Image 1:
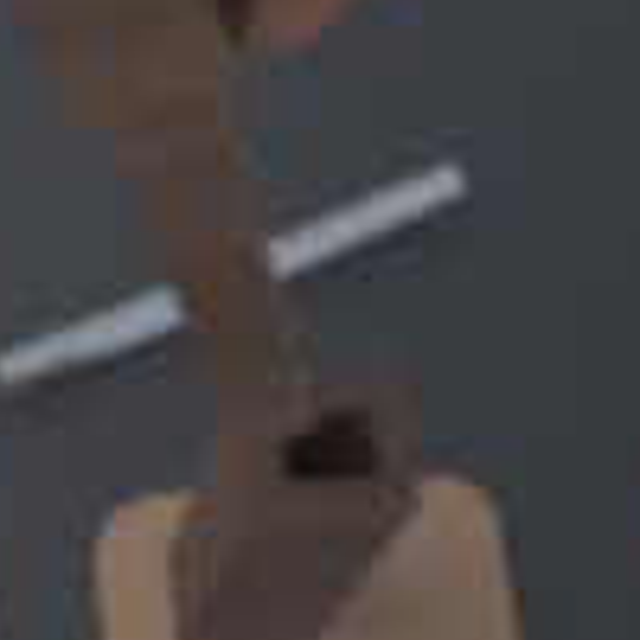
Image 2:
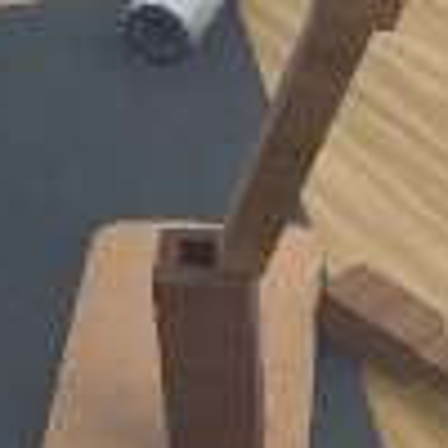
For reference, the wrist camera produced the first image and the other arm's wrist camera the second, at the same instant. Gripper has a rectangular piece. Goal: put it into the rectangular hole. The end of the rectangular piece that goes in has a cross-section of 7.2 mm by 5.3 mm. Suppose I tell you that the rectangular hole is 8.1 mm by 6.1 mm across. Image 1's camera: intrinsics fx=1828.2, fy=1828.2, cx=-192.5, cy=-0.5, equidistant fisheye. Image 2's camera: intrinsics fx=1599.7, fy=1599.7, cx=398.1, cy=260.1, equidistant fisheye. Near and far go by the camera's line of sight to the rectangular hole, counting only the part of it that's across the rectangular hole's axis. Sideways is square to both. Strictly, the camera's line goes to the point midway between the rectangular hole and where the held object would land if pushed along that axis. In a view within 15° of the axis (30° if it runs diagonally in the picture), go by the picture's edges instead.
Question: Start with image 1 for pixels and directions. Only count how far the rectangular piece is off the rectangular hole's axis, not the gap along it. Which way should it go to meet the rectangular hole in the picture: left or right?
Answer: Right
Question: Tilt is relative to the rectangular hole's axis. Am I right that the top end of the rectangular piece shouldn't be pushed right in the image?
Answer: No
